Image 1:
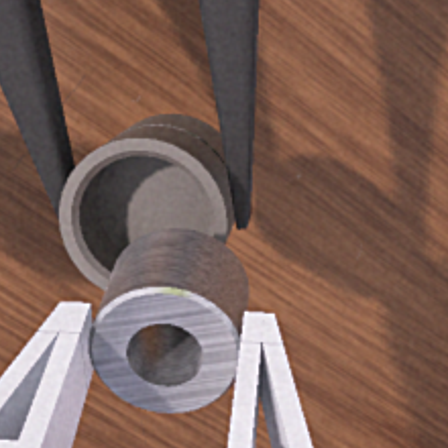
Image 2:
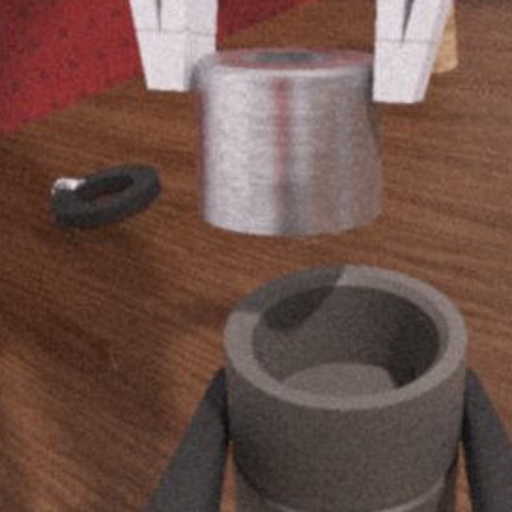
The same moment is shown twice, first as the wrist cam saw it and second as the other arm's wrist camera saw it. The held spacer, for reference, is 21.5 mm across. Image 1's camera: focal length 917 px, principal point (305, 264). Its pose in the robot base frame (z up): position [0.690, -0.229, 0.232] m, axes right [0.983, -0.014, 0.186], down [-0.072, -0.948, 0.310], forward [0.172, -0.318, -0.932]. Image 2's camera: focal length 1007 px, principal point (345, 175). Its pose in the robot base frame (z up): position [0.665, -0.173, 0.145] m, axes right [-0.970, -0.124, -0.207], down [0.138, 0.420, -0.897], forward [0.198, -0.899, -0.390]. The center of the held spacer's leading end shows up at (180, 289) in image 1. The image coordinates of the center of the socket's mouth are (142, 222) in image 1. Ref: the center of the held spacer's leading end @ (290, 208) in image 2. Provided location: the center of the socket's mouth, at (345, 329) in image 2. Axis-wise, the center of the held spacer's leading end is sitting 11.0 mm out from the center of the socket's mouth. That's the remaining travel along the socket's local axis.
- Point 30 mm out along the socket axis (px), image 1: (98, 276)
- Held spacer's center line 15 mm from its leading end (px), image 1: (167, 344)
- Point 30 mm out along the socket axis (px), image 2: (345, 87)
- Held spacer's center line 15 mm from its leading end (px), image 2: (289, 82)
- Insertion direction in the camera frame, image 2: [0.00, 0.89, 0.45]
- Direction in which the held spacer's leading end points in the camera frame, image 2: [-0.01, 0.97, 0.24]
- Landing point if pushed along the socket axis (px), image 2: (292, 286)
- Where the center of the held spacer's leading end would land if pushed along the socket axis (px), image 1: (191, 268)
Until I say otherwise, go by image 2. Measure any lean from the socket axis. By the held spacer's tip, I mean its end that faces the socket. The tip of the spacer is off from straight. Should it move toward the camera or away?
away
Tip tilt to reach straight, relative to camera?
13.0° away from the camera.
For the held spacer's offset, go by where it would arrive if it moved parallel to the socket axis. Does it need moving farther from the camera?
No.
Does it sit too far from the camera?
Yes.
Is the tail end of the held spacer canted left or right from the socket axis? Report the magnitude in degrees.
Right, 0.8°
